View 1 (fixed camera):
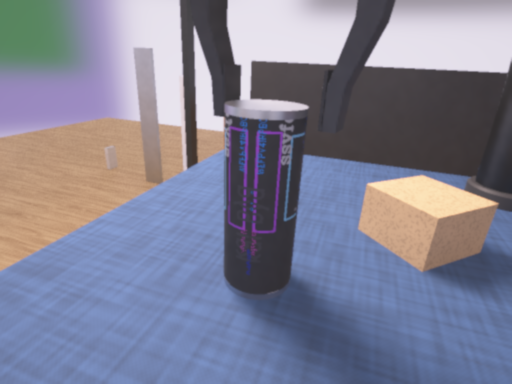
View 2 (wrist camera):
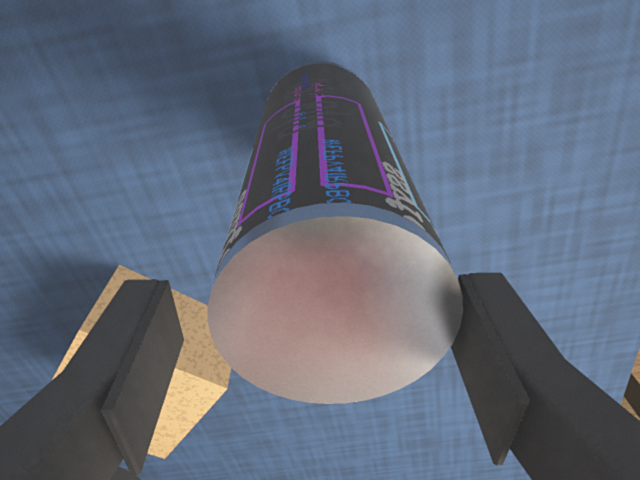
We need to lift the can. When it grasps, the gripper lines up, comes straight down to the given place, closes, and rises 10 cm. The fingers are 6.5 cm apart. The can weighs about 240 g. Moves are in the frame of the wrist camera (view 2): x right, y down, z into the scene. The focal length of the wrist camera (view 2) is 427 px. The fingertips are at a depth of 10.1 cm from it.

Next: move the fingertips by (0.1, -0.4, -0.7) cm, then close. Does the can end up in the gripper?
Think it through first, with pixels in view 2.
Open fingertips: (172, 296) and (468, 290)
Their height above the table: 12.7 cm
Way in: clear.
The fingers overlap it by 0.7 cm from their tips.
Width at the pads: 5.2 cm
Once gripped, the pads press on it head-on.
Weight: about 240 g
Center of mass: (325, 183), 0.3 cm horizontally from the middle of where it's gripped
The pads can hold that.
Answer: Yes

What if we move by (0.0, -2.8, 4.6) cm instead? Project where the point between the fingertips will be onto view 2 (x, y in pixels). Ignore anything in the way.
(316, 204)

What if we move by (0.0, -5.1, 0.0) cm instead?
(315, 91)

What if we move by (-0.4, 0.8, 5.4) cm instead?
(307, 306)

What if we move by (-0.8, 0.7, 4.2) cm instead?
(294, 309)

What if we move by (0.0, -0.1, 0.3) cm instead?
(315, 301)

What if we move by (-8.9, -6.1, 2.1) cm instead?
(4, 84)

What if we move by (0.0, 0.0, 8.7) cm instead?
(317, 276)

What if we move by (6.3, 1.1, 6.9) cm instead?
(474, 307)
